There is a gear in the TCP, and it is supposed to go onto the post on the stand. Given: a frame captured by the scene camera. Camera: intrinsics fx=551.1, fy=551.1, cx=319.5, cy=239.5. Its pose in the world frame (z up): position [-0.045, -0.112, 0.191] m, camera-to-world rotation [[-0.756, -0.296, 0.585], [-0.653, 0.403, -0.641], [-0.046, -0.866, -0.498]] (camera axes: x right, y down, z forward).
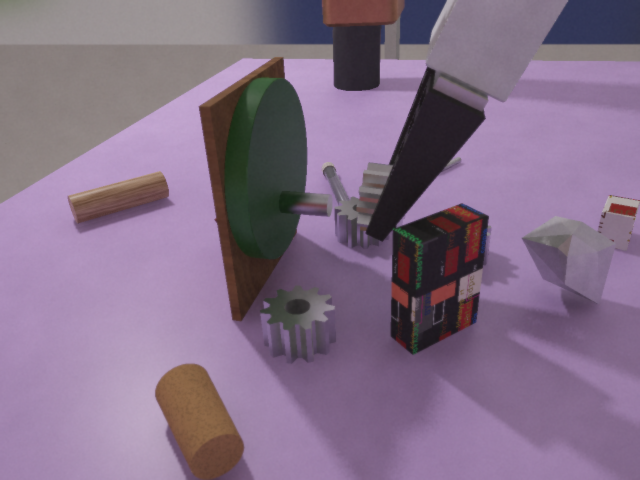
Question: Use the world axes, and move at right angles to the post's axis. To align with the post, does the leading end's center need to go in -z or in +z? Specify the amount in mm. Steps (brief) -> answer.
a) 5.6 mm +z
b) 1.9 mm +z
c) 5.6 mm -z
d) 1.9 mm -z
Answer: Move down in the image ≈ 6.7 mm, along [-0.19, 0.40, -0.89]
Move away from the camera ≈ -0.9 mm, along [0.39, -0.81, -0.45]
z: 6.7 × -0.89 + -0.9 × -0.45 = -5.6 mm
Final answer: c
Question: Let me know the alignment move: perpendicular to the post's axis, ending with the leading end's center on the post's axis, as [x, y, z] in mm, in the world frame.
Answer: [-1.6, 3.4, -5.6]
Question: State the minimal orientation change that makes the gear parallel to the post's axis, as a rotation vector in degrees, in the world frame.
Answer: [-1, 2, 3]
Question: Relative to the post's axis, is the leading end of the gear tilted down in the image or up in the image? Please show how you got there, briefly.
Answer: Leading end at (365, 196)
10 mm back along its center line: (383, 198)
If it were straight, that would be at (383, 197)
The difference has a component of 1.2 px down in the image
At about 1.81 px/mm, that's 1.2 / 1.81 = 0.7 mm
Its rear end leans asin(0.7 / 10) = 4° that way, so its leading end points up in the image
Final answer: up
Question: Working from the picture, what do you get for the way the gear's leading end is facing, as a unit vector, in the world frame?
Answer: [0.93, 0.38, 0.04]
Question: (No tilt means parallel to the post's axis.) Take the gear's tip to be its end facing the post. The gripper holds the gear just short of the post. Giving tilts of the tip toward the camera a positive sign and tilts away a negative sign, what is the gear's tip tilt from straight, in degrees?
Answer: -2°
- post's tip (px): (329, 205)
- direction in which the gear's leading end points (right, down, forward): [-0.95, -0.16, 0.28]
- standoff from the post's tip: 19.8 mm
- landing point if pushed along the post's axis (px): (331, 193)
